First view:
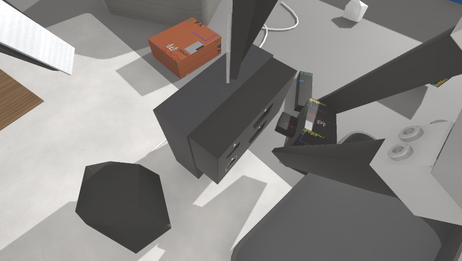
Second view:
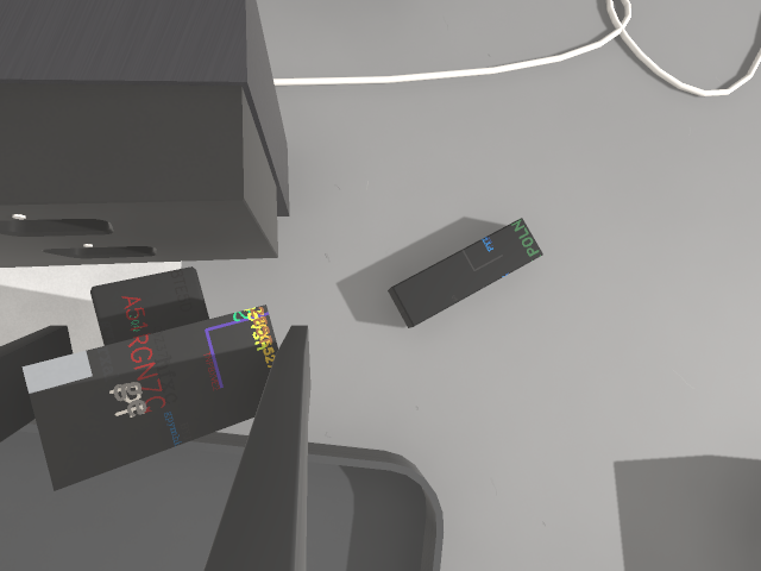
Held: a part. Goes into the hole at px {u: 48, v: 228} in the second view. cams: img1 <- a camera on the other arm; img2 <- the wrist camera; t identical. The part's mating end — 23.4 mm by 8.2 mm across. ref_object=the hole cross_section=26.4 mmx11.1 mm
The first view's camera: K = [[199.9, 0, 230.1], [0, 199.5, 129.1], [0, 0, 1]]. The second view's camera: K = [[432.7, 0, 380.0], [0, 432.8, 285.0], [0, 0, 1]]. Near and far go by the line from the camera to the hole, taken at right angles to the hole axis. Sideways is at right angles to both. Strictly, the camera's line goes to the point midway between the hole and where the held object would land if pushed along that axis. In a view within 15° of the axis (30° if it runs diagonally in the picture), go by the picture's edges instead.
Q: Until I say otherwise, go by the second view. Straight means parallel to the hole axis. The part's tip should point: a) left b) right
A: b
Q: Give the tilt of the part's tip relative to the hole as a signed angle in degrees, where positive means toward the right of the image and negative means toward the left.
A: -14°
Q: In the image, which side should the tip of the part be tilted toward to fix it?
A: Right
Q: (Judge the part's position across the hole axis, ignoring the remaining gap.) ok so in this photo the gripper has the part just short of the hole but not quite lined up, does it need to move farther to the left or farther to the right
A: farther to the left
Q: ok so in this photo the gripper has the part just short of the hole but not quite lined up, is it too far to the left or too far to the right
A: too far to the right
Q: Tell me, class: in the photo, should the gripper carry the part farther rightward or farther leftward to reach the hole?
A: It should carry it farther leftward.
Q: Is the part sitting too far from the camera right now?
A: Yes
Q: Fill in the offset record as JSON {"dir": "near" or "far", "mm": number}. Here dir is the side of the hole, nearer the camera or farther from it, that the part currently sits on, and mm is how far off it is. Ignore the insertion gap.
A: {"dir": "far", "mm": 6.0}
